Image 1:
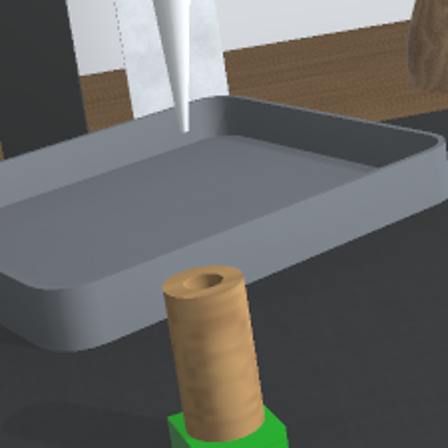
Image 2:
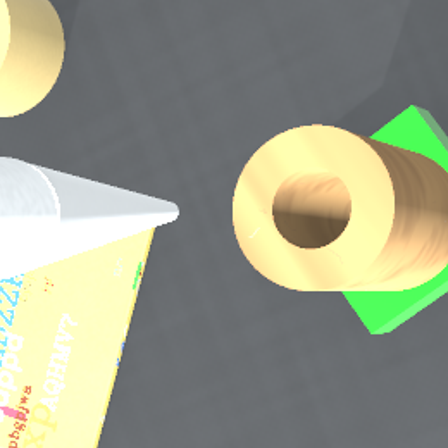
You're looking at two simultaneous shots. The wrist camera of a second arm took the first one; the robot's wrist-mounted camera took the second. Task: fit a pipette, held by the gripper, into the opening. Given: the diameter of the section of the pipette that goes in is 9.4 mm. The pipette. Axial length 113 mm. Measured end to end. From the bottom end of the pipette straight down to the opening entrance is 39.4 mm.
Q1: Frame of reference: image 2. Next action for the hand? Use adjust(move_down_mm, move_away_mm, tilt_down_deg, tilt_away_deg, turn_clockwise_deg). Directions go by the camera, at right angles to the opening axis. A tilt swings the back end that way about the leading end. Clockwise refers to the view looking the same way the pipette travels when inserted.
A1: adjust(-2.4, -2.2, -3, 1, 0)
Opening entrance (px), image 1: [203, 281]
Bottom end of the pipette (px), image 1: [184, 131]
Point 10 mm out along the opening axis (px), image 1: [197, 243]
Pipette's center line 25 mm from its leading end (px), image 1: [174, 28]
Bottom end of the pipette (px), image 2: [170, 211]
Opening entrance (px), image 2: [311, 208]
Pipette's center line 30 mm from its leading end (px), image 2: [38, 216]
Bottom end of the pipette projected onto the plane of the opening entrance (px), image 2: [291, 225]
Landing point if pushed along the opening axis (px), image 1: [208, 285]
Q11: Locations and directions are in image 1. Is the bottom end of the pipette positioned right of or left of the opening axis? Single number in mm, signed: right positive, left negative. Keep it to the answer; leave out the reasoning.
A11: +1
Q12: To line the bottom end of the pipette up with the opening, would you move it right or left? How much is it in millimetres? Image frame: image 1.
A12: Left, 1 mm
